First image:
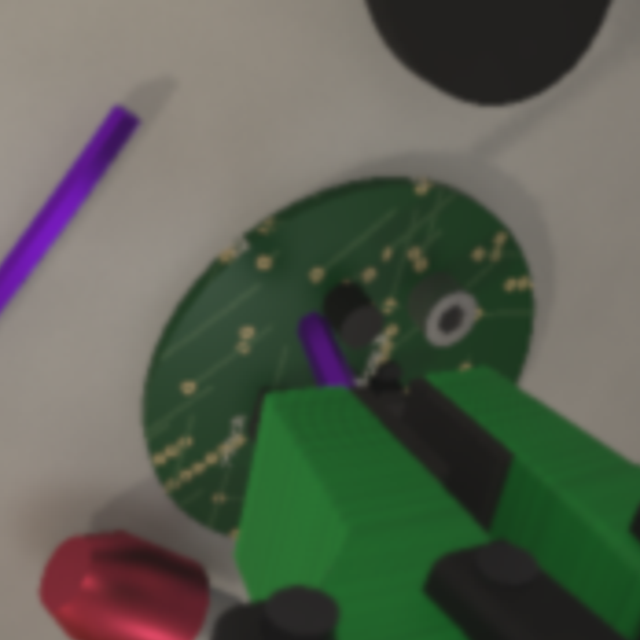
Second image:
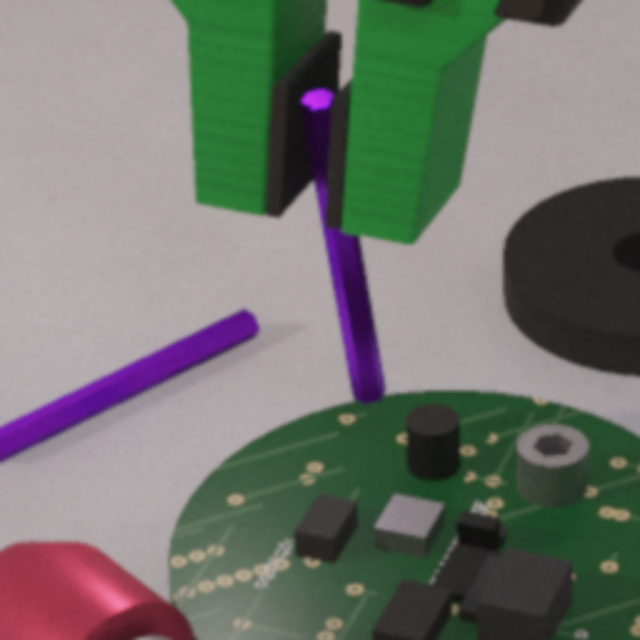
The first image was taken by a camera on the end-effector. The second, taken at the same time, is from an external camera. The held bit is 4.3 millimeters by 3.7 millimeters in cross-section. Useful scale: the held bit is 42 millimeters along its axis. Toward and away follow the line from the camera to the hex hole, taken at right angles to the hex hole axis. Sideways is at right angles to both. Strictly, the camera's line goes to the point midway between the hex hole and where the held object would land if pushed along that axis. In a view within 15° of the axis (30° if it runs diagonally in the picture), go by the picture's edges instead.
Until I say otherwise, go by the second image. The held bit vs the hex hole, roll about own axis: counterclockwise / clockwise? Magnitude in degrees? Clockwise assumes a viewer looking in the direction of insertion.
Unclear from this view: somewhere between 12° clockwise and 17° counterclockwise. I'd look again from closer, or from another side.
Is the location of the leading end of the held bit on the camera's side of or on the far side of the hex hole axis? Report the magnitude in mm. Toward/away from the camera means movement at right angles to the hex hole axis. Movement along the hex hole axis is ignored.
Far side, 9 mm
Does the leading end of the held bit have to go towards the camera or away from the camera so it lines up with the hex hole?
Towards
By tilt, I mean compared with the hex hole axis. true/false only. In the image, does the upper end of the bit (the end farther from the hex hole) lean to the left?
true
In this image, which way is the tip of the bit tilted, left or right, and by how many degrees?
Right, 6 degrees
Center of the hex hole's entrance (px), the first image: [451, 319]
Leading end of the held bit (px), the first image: [310, 323]
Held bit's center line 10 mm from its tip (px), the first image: [330, 369]
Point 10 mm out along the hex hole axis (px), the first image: [485, 357]
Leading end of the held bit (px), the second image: [369, 395]
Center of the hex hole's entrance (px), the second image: [552, 445]
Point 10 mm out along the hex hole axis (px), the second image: [552, 376]
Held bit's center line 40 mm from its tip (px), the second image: [320, 114]
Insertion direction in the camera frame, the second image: [0.04, 0.84, 0.55]
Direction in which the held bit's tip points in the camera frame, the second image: [0.14, 0.83, 0.54]
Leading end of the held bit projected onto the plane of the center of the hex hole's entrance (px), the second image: [370, 406]
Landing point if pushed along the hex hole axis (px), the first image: [306, 317]
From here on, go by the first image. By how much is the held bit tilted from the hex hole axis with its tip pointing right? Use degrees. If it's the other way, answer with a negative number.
6
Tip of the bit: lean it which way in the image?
Left
